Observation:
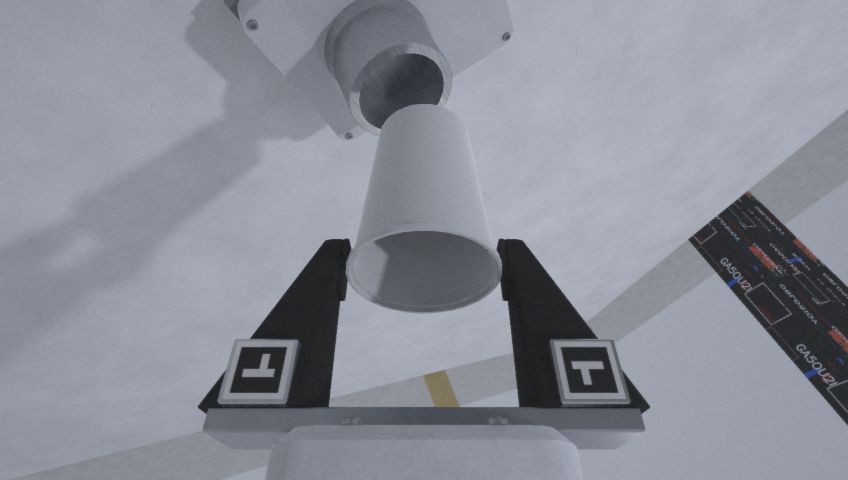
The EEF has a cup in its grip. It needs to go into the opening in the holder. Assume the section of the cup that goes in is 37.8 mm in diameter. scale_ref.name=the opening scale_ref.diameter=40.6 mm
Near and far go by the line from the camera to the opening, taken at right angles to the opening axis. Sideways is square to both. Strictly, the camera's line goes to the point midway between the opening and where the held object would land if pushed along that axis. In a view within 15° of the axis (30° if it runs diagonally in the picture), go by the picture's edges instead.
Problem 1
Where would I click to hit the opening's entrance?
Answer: (402, 94)
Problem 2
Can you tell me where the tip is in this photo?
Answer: (423, 141)
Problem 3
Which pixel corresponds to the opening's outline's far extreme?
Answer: (417, 123)
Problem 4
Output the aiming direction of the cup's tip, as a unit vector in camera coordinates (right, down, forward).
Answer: [0.00, -0.80, 0.60]
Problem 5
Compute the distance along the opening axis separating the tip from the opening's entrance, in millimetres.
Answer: 29.7 mm
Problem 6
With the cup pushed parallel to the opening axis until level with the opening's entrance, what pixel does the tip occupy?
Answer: (401, 99)
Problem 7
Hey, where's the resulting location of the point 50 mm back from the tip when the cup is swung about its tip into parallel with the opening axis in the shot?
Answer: (472, 232)
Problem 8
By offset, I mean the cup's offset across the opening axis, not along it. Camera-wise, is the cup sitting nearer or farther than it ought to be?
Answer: farther
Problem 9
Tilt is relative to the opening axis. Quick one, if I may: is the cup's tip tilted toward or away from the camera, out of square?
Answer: Away
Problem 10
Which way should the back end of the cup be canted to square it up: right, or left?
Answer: It should be canted right.
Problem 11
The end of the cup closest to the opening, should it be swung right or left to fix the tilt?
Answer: It should be swung left.
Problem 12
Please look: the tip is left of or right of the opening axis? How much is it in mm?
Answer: Left, 1.4 mm
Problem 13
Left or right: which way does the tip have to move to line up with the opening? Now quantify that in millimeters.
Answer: Right, 1.4 mm
